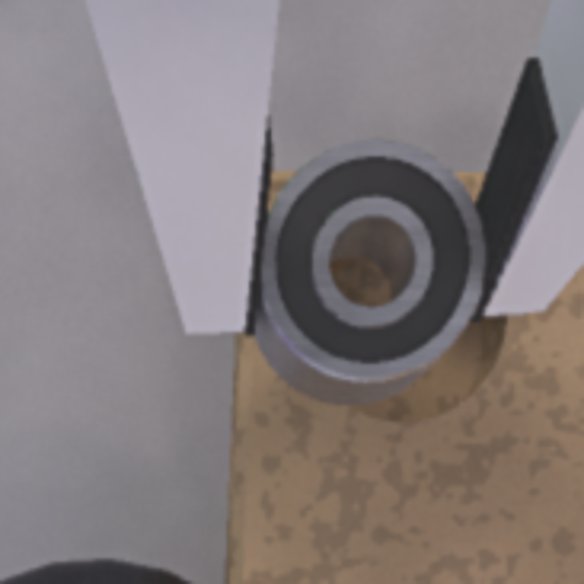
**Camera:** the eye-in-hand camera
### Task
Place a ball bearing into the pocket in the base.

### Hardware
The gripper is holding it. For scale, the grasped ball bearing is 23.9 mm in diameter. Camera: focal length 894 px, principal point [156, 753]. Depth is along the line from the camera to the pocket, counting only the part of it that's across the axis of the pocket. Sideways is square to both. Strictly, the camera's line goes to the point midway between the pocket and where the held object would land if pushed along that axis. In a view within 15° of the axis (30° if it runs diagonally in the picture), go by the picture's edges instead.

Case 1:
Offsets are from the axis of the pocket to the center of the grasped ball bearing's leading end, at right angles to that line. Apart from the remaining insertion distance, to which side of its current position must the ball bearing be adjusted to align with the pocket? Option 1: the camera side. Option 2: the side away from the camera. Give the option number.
2
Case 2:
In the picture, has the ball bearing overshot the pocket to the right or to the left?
It has overshot to the left.
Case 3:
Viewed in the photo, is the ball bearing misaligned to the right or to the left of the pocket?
Left
